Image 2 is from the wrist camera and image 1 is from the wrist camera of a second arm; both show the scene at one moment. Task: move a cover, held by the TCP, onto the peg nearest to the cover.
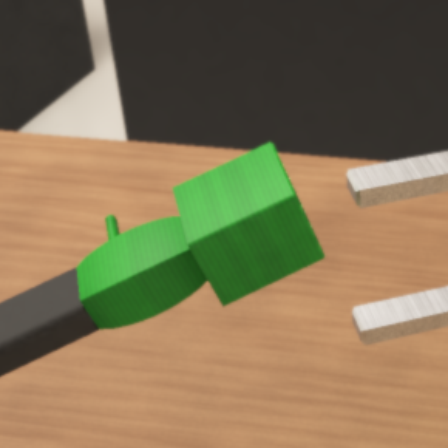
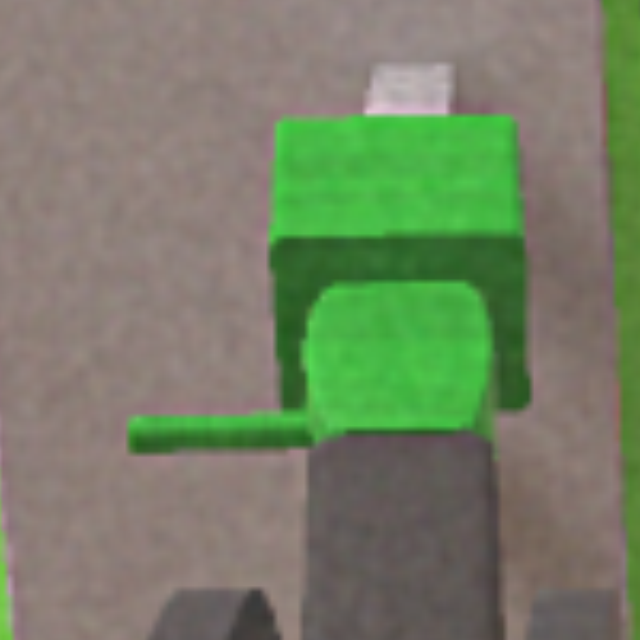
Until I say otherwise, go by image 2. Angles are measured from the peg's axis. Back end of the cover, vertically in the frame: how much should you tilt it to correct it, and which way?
17°, up
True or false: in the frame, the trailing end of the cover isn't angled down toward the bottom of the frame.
False
